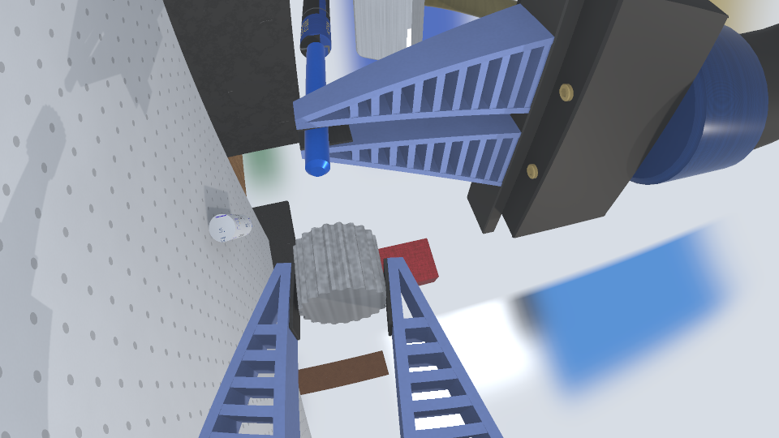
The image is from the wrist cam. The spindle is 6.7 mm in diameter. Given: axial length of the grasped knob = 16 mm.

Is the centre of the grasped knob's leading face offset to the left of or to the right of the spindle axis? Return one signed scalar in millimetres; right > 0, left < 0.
3.1
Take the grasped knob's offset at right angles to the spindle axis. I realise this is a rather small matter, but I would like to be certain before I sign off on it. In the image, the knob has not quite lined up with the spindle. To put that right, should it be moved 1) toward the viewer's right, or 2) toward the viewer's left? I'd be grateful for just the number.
2
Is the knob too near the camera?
No
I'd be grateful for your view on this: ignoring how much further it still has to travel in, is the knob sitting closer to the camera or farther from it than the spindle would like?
farther
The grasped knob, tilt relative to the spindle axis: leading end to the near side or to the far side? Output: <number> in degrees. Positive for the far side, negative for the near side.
1
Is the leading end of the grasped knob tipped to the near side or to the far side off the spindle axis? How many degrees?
1° to the far side
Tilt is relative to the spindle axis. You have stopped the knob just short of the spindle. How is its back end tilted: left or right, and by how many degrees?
Right, 3°
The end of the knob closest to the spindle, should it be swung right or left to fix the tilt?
It should be swung right.
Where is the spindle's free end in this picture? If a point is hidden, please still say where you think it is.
(317, 171)
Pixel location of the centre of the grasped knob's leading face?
(334, 246)
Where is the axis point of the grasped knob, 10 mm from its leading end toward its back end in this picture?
(340, 284)
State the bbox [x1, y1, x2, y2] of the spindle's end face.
[310, 166, 325, 176]
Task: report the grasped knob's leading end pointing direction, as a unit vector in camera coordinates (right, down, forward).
[-0.20, -0.80, 0.56]
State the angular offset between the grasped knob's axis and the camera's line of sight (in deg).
59
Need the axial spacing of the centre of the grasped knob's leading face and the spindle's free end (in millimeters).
21.5
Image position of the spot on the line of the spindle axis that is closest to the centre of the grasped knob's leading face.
(321, 242)
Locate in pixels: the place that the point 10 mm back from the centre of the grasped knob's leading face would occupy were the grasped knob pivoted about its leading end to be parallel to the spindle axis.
(338, 285)
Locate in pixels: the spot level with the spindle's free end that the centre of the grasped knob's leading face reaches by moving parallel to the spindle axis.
(329, 176)
